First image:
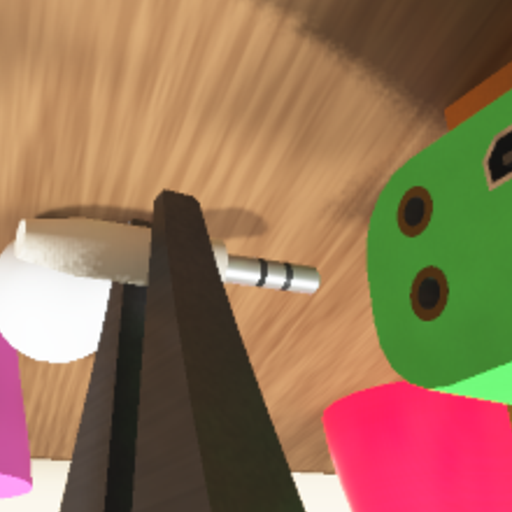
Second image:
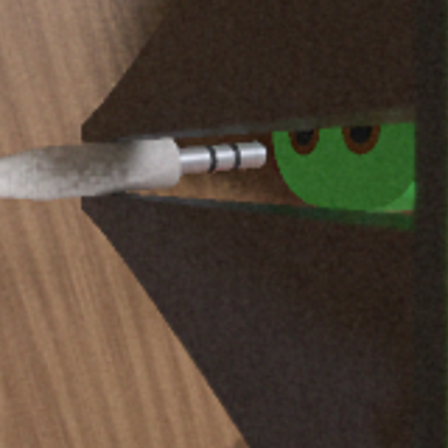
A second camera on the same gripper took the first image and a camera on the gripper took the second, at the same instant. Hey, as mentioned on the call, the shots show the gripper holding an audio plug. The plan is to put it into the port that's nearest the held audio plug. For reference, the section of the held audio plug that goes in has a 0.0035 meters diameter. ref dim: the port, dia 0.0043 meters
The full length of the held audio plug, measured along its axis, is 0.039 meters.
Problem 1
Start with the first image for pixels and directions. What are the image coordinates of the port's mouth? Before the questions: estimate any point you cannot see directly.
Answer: [429, 293]
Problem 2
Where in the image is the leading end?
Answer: [315, 280]
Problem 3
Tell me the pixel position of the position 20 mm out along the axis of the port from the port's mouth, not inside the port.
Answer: [300, 263]
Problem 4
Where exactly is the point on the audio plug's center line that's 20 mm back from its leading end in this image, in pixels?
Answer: [170, 259]
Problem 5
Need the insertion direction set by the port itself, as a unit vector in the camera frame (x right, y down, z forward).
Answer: [0.90, 0.26, 0.35]
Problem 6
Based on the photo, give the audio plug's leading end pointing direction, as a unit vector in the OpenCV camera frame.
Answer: [0.93, 0.19, 0.31]
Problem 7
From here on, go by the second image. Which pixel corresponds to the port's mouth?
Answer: [360, 129]
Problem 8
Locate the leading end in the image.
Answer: [260, 154]
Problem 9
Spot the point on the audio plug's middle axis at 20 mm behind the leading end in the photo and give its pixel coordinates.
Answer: [125, 166]
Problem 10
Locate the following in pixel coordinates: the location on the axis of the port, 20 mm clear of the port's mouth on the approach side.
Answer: [229, 127]
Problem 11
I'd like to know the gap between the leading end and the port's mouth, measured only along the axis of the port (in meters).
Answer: 0.0153 m
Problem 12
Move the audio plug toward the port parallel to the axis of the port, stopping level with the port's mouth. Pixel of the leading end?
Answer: [359, 155]
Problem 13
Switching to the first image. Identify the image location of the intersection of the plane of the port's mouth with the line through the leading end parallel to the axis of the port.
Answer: [410, 302]
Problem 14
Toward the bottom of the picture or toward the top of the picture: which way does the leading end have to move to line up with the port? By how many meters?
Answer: Up, 0.0016 m
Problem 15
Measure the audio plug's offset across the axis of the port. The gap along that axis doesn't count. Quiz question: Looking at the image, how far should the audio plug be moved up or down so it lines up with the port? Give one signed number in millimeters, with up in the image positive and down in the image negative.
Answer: +1.6 mm
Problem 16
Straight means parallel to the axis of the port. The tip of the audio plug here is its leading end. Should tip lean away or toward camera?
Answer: away
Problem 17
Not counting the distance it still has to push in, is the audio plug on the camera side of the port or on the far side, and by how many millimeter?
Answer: On the far side, 3.3 mm.
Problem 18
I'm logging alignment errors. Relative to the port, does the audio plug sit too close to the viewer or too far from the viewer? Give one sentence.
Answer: It sits too far from the viewer.
